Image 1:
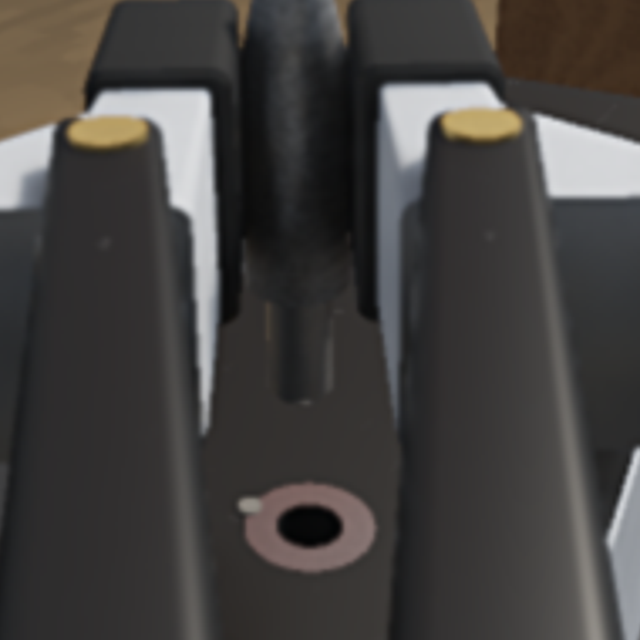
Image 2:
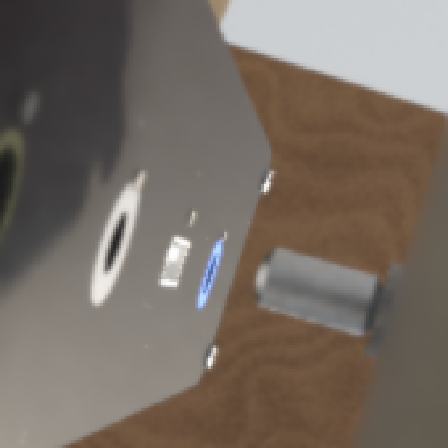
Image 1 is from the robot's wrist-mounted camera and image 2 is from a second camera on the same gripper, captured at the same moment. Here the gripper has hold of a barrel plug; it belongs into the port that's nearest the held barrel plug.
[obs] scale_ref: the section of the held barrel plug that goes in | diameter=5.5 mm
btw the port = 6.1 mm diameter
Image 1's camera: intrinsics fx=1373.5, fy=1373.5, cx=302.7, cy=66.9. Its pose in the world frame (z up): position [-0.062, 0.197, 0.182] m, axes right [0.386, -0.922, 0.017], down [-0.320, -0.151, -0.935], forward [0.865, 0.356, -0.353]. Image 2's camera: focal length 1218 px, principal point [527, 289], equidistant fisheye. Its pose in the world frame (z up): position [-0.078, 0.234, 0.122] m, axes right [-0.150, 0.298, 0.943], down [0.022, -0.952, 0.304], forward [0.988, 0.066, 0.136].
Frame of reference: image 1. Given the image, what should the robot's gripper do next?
Shift the barrel plug 1.1 mm right and 0.8 mm to the near side. Then guide it straight in.
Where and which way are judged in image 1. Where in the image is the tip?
[300, 392]
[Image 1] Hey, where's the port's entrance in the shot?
[309, 525]
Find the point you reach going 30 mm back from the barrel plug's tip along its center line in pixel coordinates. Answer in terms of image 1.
[293, 67]
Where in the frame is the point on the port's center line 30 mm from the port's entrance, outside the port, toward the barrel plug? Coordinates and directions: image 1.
[316, 225]
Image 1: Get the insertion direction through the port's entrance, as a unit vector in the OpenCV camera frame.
[-0.02, 0.94, 0.35]
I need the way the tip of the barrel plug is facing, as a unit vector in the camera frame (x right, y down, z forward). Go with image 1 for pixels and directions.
[0.02, 0.93, 0.36]
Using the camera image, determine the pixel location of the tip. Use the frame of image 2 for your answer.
[260, 274]
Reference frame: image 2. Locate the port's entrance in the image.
[115, 242]
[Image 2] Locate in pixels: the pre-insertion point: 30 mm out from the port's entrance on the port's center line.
[431, 344]
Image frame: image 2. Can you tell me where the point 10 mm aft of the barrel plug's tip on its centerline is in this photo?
[367, 305]
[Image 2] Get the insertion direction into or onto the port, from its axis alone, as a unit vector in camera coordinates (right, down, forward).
[-0.94, -0.30, -0.14]
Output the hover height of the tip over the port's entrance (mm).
13.4 mm
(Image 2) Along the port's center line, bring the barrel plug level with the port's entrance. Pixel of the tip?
[120, 229]
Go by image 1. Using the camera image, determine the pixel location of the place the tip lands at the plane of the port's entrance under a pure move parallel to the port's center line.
[297, 519]
